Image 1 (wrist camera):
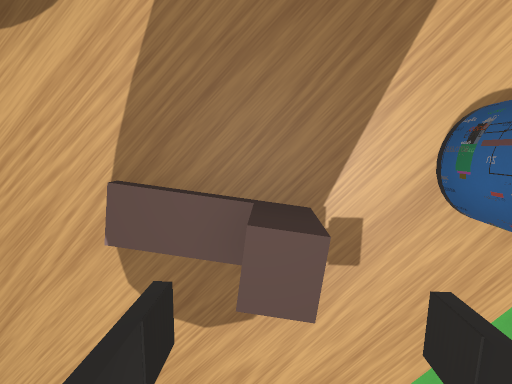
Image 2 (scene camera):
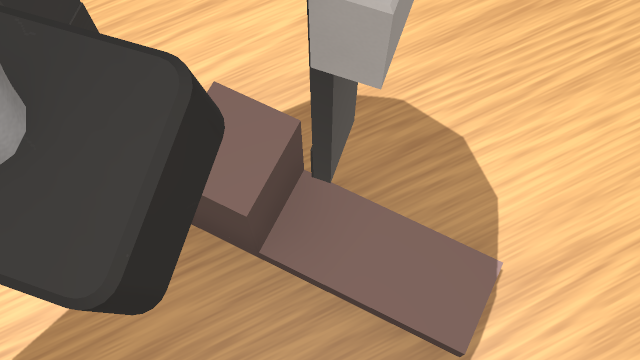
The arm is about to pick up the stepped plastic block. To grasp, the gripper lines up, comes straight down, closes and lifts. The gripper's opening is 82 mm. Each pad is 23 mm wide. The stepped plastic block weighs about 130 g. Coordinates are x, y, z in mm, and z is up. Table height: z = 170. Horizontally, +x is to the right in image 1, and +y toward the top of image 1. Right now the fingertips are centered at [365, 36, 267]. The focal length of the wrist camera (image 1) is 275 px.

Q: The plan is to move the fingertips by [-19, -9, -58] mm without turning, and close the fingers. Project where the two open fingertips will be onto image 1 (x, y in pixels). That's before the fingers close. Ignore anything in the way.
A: [177, 265] and [328, 270]

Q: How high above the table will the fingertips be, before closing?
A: 39 mm

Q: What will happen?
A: It's held firmly, and lifts cleanly.

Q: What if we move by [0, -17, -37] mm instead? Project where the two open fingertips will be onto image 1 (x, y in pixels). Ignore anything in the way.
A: [202, 300] and [377, 307]

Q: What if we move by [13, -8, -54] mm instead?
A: [234, 267] and [393, 273]
